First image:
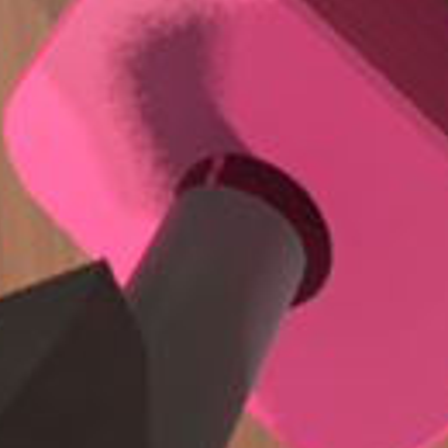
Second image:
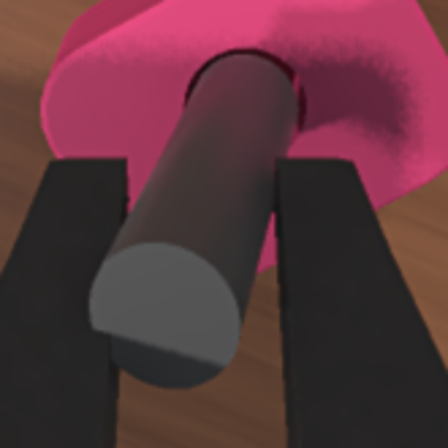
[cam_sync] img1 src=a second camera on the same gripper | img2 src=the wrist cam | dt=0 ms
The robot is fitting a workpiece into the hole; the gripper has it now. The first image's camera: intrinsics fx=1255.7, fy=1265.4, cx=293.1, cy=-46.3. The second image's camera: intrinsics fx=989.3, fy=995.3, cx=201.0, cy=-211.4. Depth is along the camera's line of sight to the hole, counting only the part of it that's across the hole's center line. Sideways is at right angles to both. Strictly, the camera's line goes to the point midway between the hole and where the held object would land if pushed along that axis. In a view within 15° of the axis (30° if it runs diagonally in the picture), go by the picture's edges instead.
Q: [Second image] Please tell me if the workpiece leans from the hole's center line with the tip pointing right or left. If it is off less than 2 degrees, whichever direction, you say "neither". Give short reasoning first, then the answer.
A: Tip at [246, 105]
30 mm back along its center line: [183, 266]
If it were straight, that would be at [263, 269]
The difference has a component of 79.7 px left
At about 12.72 px/mm, that's 79.7 / 12.72 = 6.3 mm
Its back end leans asin(6.3 / 30) = 12° that way, so its tip points right
Answer: Right
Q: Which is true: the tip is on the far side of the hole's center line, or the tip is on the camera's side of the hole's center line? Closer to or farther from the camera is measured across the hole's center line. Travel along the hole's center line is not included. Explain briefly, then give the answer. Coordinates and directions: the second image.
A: The second image: tip at [246, 105], hole at [245, 107]
The first image: tip at [233, 243], hole at [250, 233]
Let g be the gap along the axis, d the offset away from the second image's camera, and s the offset to the right in the second image
s ≈ 0.1 mm
In the second image it looks -0.2 mm out along the axis: 0.41 g + 0.91 d = -0.2
In the first image it looks 1.4 mm out along the axis: 0.67 g - 0.66 d - 0.34 s = 1.4
Solving: g = 1.3 mm, d = -0.8 mm
Answer: Camera's side
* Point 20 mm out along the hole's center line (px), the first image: [111, 401]
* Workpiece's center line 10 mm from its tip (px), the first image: [182, 345]
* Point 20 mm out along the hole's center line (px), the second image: [254, 203]
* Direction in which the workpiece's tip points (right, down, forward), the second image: [0.21, -0.12, 0.97]
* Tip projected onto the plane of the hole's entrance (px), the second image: [245, 99]
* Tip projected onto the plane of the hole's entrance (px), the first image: [241, 234]
